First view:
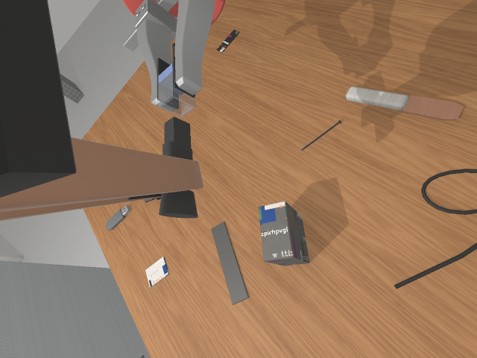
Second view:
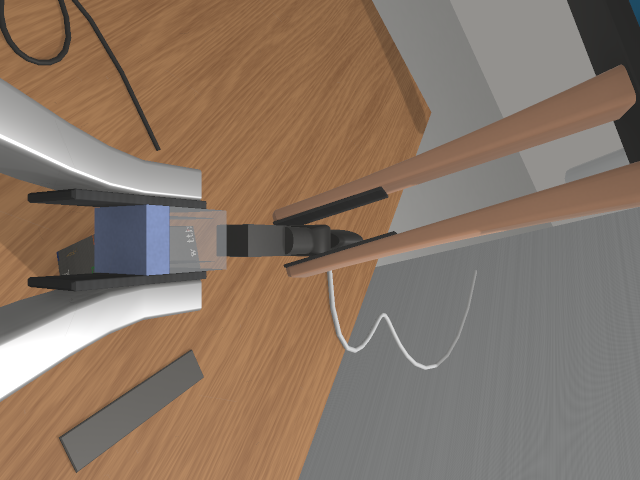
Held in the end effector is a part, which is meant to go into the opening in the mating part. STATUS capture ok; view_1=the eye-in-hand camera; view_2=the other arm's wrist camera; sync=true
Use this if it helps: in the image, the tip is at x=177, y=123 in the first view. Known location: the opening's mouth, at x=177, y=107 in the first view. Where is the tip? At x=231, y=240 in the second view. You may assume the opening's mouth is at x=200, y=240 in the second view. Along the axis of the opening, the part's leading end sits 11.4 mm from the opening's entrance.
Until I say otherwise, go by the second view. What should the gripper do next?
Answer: It's lined up and straight, so guide it straight in.
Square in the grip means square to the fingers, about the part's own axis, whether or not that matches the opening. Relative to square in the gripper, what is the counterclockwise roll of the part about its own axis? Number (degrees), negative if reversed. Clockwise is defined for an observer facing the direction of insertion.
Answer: 17
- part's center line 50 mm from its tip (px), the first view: x=179, y=202
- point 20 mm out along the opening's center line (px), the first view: x=178, y=135
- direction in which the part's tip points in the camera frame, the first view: [-0.11, -0.94, 0.34]
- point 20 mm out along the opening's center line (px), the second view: x=250, y=240
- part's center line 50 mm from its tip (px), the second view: x=324, y=240
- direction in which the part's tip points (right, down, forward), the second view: [-0.52, 0.00, -0.85]
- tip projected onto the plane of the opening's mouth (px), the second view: x=201, y=240
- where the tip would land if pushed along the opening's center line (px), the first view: x=176, y=107
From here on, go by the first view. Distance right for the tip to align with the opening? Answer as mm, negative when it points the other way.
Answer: 0
